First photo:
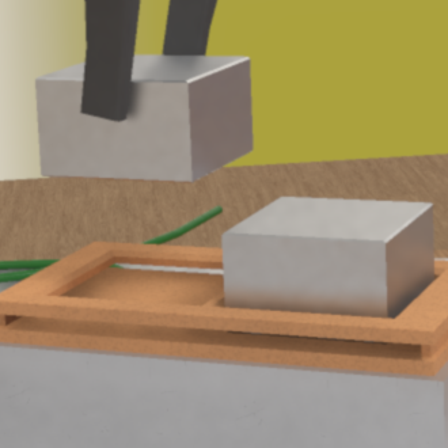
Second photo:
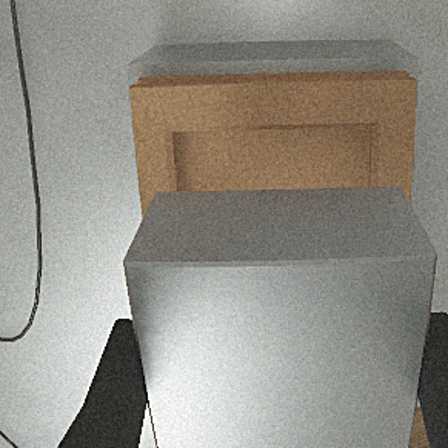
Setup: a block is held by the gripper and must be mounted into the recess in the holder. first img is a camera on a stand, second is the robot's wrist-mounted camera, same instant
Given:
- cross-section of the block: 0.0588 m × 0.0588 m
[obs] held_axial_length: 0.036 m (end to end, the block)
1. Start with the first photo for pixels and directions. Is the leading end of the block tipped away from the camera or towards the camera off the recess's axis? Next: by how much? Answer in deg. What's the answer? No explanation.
Towards, 0.1 deg

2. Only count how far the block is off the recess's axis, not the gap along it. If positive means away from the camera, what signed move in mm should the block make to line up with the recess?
-1.5 mm

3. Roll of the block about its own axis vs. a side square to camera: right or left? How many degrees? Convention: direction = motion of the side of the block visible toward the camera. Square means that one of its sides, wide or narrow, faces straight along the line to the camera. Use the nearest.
Left, 24.8 deg

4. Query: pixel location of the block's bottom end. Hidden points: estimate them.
(149, 163)

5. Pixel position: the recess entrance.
(154, 276)

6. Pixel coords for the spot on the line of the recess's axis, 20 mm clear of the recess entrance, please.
(151, 223)

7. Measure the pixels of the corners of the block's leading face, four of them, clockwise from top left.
(43, 176), (112, 146), (250, 151), (191, 183)

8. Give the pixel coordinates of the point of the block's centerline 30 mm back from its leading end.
(145, 82)

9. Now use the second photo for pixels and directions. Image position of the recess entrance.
(274, 224)

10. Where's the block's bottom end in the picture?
(280, 292)

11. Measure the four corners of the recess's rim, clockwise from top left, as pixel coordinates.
(170, 133), (372, 129), (365, 301), (186, 305)

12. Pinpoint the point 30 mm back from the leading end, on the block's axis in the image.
(282, 366)

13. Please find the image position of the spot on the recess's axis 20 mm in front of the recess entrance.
(274, 253)

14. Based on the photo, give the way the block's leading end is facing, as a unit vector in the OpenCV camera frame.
[0.01, -0.30, 0.96]

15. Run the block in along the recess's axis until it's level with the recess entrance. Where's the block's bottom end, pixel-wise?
(279, 224)

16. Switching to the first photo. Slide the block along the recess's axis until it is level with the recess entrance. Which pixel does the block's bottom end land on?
(155, 274)
